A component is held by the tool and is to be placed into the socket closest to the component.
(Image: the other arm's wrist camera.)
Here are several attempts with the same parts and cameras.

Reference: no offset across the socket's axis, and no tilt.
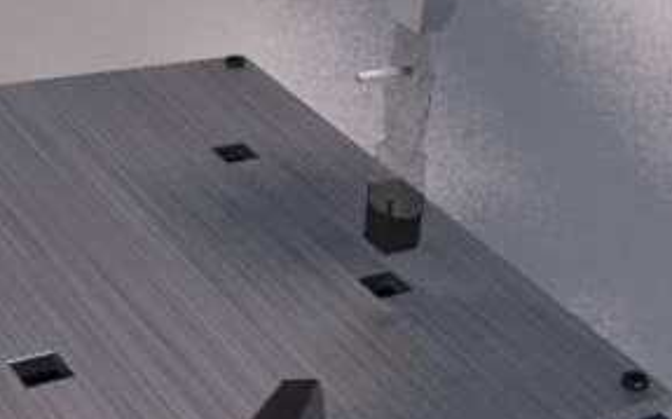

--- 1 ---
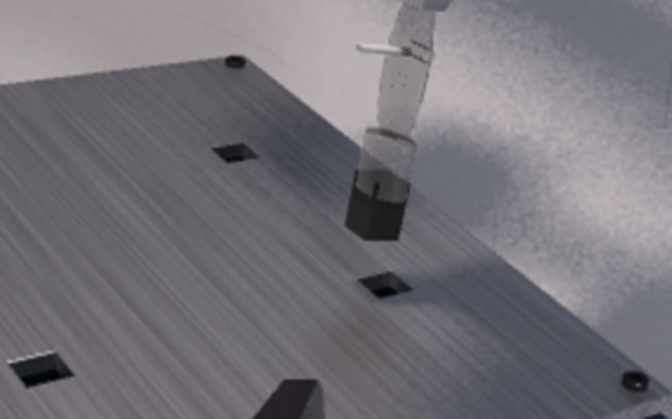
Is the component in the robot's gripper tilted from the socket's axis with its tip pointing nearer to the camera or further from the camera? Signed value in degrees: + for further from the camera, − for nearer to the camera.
-10
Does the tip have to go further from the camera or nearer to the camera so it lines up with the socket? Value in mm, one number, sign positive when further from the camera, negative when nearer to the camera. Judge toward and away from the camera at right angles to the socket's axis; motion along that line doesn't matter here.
0.1
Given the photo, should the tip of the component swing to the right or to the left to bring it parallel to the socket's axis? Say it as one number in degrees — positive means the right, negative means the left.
5
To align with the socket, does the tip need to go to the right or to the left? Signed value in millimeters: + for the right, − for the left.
3.8
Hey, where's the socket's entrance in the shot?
(385, 284)
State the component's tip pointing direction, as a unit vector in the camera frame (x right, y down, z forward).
[-0.24, 0.91, 0.35]

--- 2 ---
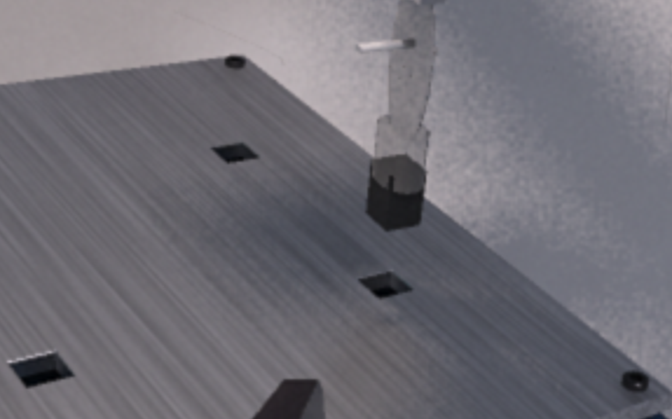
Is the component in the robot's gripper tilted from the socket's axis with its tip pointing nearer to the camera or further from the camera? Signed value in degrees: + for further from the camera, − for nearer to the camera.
0
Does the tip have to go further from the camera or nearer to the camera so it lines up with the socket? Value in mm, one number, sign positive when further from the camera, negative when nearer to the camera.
-0.1
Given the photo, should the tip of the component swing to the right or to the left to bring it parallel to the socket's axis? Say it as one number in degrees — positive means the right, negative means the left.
0
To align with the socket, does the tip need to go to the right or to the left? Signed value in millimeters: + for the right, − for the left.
0.0
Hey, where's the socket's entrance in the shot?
(385, 284)
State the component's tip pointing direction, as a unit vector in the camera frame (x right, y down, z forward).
[-0.16, 0.84, 0.52]

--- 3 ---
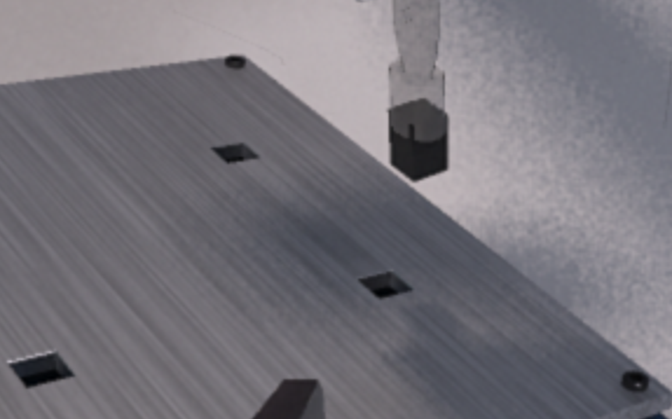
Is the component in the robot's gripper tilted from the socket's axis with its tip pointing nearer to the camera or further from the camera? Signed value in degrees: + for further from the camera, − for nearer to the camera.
5
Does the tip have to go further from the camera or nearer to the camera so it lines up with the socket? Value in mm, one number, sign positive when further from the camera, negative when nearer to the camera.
5.6
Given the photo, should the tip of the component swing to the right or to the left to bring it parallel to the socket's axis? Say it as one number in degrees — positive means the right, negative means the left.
-7
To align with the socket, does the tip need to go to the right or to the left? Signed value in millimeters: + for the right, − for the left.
-3.7
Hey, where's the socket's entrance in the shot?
(385, 284)
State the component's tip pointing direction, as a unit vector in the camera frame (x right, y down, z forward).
[-0.04, 0.80, 0.60]
